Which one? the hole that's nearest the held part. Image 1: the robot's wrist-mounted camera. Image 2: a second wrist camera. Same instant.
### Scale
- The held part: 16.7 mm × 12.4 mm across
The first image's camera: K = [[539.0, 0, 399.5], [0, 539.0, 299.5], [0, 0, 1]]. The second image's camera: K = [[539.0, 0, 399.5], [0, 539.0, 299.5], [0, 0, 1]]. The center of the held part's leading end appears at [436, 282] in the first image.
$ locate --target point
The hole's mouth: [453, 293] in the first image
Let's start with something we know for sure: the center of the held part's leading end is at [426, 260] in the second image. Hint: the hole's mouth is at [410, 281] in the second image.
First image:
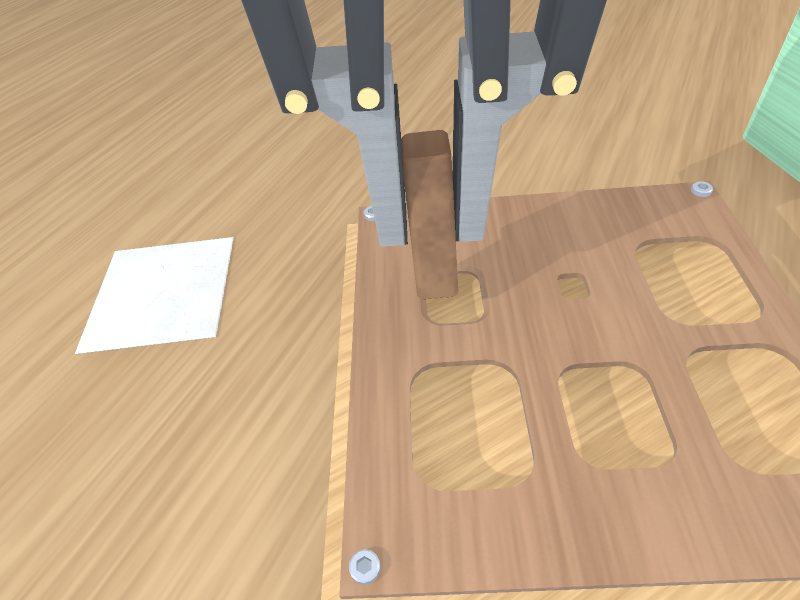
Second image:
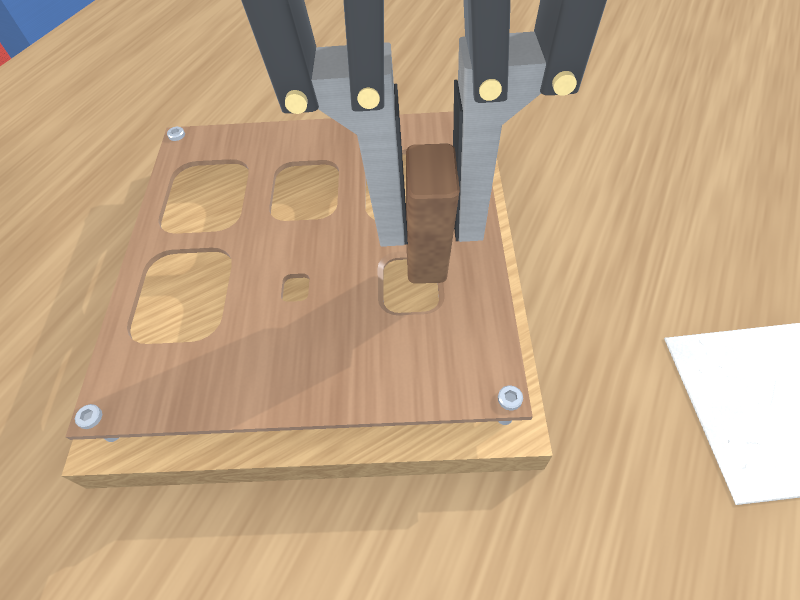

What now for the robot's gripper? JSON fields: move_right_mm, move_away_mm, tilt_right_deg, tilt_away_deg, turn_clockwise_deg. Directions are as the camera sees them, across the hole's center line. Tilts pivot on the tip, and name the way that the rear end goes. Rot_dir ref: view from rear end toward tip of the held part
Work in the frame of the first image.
{"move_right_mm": 5.3, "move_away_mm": 2.4, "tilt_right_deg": 2, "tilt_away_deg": -8, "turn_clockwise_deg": 0}

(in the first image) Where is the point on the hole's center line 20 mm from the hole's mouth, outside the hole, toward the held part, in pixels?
[453, 247]

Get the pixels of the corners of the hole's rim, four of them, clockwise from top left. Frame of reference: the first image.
[424, 271], [477, 267], [486, 318], [427, 322]

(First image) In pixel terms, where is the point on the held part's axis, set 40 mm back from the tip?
[426, 161]

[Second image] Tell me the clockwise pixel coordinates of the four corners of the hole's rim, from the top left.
[382, 256], [435, 253], [440, 308], [383, 311]

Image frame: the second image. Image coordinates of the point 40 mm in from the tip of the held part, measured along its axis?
[431, 181]

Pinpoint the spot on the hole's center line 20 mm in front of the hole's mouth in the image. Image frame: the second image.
[408, 242]

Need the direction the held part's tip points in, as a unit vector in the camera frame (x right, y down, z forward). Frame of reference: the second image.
[0.01, 0.43, 0.90]

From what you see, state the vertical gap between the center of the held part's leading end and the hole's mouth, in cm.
0.80 cm

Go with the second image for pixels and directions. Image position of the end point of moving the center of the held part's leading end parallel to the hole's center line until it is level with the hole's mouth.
[426, 275]

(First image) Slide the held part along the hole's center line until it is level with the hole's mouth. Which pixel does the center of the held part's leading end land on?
[437, 299]
